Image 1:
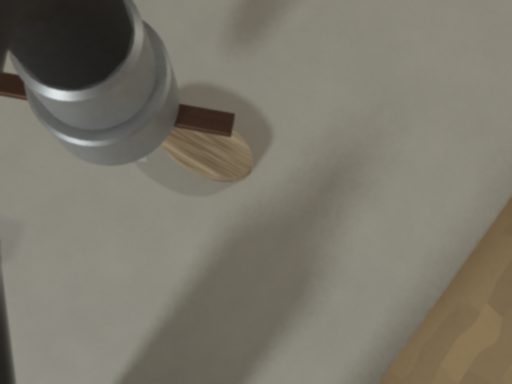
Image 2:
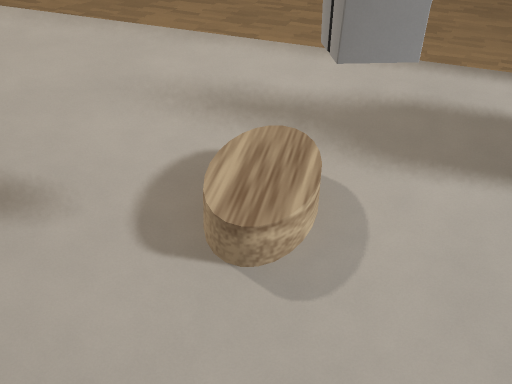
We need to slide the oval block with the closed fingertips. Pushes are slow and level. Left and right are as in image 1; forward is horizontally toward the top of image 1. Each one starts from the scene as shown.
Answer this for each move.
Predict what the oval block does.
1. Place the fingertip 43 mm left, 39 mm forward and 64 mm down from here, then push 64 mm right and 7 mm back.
It slides, and turns clockwise by about 15° (seen from above).
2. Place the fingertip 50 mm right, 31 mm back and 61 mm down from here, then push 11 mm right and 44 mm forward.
It slides, and turns counterclockwise by about 40° (seen from above).
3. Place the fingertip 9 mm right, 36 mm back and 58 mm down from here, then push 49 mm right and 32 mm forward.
It slides, and turns counterclockwise by about 35° (seen from above).
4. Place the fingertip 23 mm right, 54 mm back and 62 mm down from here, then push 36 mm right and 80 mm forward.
It slides, and turns counterclockwise by about 55° (seen from above).
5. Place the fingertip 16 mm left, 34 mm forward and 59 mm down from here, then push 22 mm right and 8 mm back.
It slides along with almost no turn.
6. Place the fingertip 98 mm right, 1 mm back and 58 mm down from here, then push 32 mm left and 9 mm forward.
It slides along with almost no turn.
